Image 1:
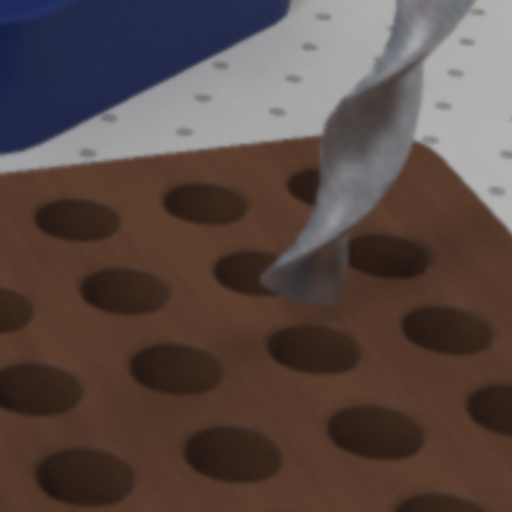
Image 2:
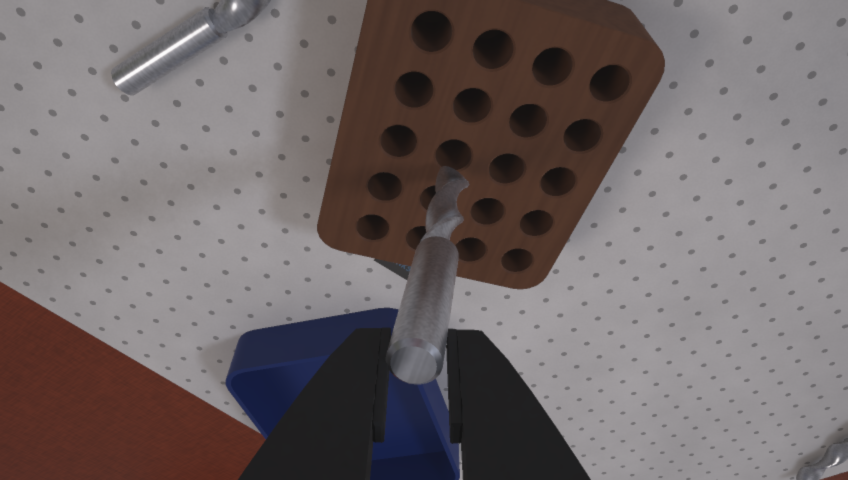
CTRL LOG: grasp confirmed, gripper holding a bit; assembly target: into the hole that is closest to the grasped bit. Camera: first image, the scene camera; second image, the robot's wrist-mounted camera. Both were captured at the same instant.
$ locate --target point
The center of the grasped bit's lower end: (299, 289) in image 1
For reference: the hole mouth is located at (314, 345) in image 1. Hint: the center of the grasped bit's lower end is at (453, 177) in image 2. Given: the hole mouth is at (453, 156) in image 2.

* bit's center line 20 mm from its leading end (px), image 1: (352, 169)
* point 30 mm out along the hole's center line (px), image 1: (341, 142)
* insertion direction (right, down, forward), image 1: [-0.04, 0.85, 0.52]
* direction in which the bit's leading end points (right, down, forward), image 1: [-0.26, 0.75, 0.61]
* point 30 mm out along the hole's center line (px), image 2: (456, 210)
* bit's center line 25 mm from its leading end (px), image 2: (447, 207)
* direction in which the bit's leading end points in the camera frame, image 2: [0.12, -0.45, 0.89]
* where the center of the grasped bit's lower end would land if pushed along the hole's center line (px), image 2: (453, 166)
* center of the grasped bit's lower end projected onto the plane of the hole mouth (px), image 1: (294, 330)
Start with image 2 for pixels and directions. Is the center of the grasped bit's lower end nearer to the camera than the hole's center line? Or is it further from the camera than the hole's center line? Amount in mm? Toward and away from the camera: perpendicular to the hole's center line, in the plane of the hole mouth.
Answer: 4.1 mm further
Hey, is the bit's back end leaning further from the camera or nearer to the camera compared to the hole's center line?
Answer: nearer
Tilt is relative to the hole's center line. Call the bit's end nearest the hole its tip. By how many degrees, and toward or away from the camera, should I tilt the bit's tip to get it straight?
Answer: 13 degrees, toward the camera.
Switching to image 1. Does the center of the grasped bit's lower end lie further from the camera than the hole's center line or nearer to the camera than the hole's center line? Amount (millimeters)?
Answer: 3.0 mm further
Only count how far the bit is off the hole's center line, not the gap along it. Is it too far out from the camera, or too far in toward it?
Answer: Too far out from the camera, 3.0 mm.
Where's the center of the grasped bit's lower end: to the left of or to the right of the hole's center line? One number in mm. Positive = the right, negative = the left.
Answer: -2.8
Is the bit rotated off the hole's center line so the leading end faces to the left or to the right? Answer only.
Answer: left
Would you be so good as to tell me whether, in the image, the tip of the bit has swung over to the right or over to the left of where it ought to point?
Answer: It has swung 14° over to the left.
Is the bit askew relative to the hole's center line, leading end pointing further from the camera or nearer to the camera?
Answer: further
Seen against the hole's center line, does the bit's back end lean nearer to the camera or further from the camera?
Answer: nearer
